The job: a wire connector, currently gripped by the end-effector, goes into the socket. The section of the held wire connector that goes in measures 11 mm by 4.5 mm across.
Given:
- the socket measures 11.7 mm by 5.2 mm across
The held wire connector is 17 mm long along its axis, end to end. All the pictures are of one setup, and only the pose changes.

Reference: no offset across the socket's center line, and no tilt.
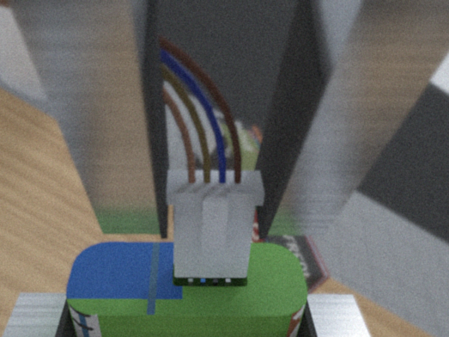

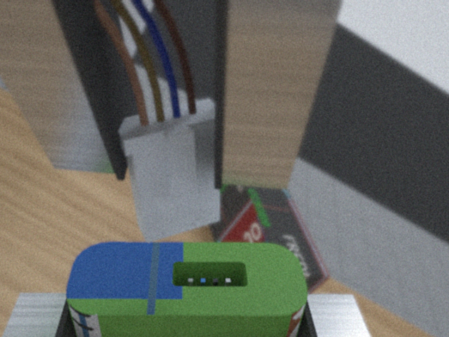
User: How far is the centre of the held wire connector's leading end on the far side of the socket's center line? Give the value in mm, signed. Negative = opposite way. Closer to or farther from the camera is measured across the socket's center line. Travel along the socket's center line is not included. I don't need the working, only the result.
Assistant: 0

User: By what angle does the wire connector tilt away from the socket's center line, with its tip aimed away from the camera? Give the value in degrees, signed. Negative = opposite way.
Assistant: 0

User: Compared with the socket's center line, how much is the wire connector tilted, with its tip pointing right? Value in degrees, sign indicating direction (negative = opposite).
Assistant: +4

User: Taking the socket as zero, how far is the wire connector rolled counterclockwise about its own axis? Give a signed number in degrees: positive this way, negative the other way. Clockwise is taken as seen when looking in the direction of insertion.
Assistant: +22

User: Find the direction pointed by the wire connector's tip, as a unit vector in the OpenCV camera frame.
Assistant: [0.05, 0.77, 0.64]

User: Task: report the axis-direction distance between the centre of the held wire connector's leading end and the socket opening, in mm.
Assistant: 11
